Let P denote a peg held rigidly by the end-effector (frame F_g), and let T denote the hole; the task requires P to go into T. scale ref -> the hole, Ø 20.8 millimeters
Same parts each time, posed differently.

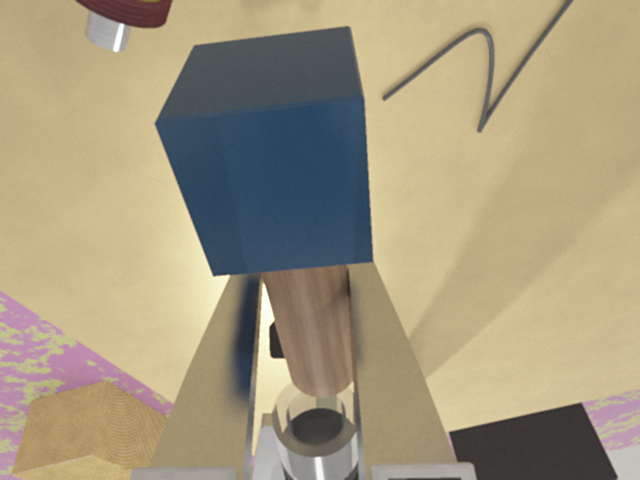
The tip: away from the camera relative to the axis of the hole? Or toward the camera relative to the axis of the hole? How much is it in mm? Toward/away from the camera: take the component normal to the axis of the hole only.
Toward, 2.4 mm

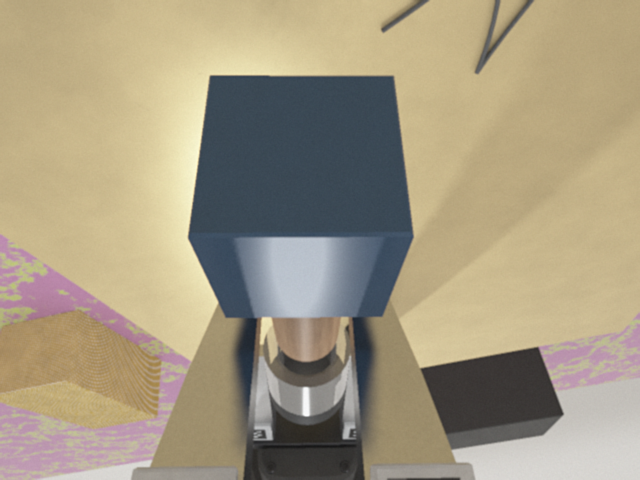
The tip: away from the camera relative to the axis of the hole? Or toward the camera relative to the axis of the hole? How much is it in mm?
Toward, 2.0 mm

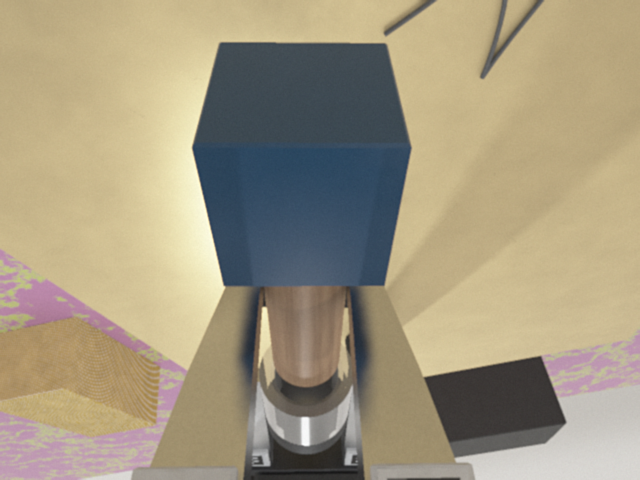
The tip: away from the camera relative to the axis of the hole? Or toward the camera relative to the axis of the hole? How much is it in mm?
0.0 mm

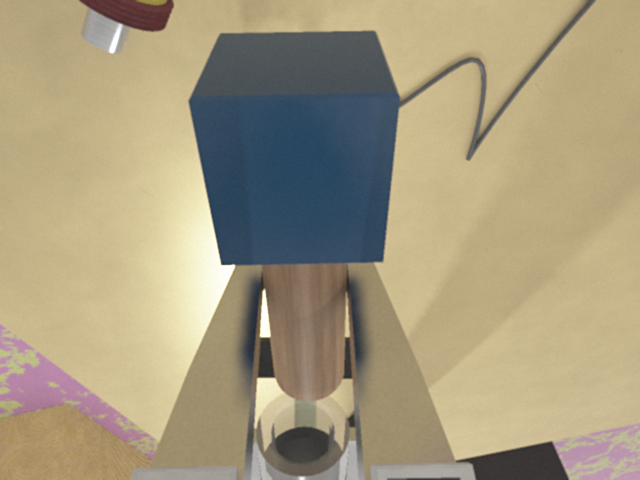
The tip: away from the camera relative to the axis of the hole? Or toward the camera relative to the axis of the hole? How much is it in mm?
Away, 2.9 mm

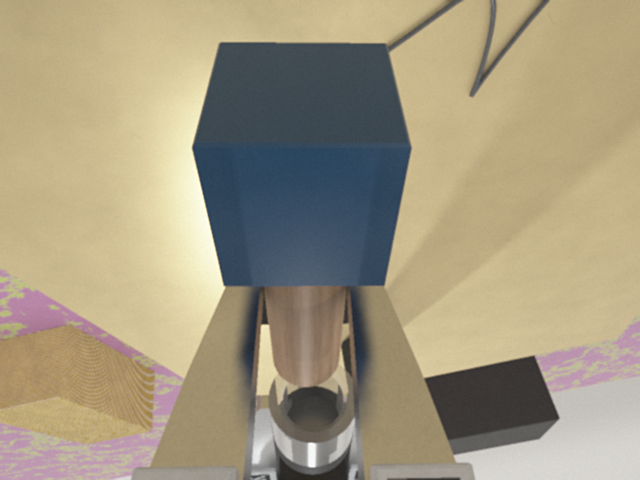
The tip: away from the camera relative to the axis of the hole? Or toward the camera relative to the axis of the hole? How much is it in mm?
Away, 2.7 mm

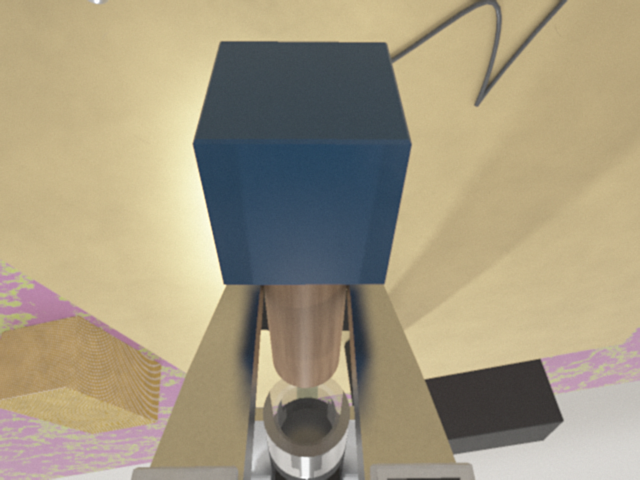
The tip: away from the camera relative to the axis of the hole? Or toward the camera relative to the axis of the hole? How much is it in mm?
Away, 4.6 mm

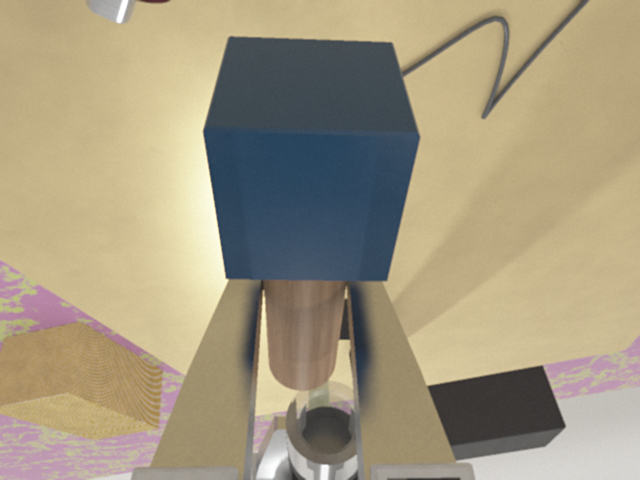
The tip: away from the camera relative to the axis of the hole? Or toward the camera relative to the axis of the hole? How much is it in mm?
Away, 3.2 mm
